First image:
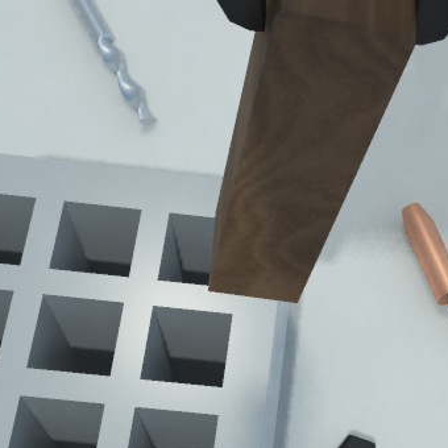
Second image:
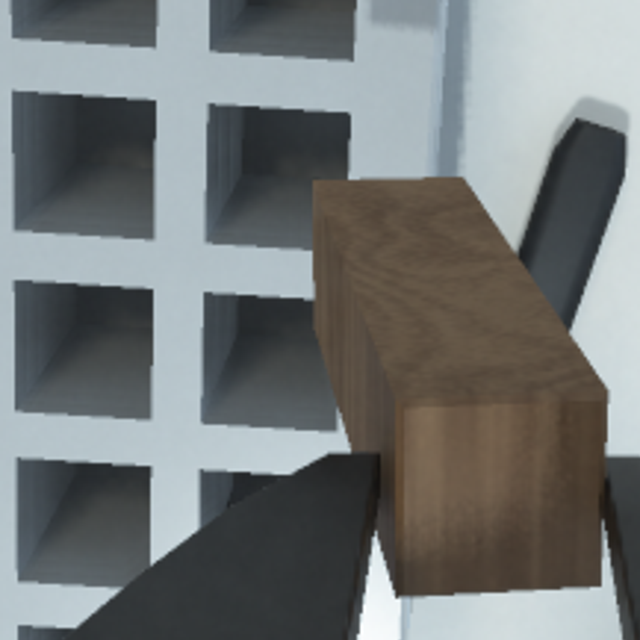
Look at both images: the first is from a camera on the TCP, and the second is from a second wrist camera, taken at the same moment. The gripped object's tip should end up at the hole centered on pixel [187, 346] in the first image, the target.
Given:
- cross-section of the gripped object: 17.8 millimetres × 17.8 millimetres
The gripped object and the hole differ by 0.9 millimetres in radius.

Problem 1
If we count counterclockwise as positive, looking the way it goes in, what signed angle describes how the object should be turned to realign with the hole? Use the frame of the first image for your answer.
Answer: -3°

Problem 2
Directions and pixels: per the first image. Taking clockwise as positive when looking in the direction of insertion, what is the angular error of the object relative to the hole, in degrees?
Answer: -3°

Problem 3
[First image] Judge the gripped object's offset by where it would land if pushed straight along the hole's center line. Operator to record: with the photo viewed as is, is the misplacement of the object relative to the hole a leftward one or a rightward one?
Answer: Rightward

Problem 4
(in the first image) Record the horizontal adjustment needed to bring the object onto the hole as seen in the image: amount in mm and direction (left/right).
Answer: 17.3 mm left

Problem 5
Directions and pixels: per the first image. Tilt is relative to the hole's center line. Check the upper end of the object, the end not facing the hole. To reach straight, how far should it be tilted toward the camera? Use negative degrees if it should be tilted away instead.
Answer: -3°

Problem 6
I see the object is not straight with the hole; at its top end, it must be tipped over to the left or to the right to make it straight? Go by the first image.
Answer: It must be tipped to the left.

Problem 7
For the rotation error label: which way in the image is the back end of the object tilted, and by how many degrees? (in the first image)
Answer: Right, 9°

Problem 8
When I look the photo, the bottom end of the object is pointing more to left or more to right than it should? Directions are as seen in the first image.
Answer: left
